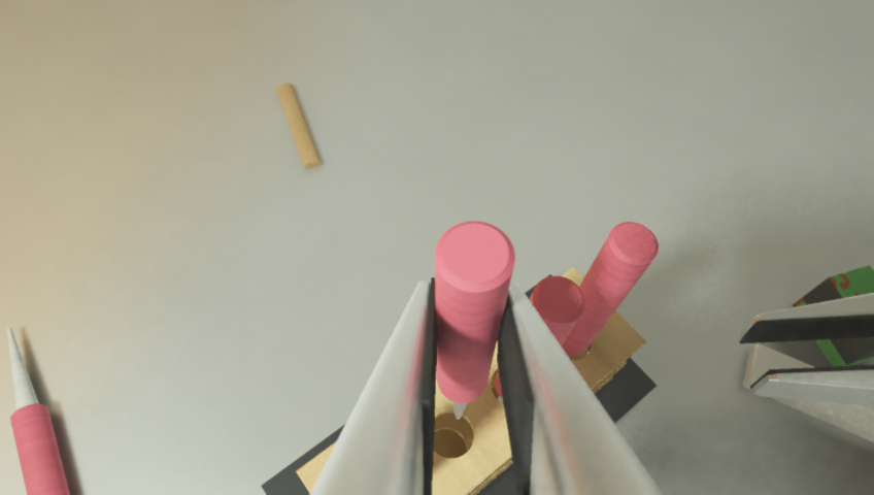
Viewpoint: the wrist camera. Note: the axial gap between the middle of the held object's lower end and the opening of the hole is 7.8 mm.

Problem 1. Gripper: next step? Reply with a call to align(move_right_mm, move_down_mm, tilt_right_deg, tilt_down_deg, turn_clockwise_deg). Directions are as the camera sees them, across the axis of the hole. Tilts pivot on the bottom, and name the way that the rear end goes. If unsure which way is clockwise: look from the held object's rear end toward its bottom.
align(-1.4, 2.8, 4, -1, 0)

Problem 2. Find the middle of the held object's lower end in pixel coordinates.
(458,417)

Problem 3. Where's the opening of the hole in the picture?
(451,434)

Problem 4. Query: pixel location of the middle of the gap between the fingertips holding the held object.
(467,320)

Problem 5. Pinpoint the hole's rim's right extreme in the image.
(474,434)

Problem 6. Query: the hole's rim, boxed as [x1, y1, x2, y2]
[427, 410, 474, 458]

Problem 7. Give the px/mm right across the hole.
3.5

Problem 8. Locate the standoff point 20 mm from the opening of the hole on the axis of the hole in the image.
(457,415)

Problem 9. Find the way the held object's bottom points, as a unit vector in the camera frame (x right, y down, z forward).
[0.00, 0.48, 0.88]

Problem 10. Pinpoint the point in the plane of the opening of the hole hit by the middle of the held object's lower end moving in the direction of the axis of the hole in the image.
(455,424)

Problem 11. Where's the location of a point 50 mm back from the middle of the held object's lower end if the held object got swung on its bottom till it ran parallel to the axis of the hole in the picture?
(479,353)

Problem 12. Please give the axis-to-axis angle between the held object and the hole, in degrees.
3.8 degrees
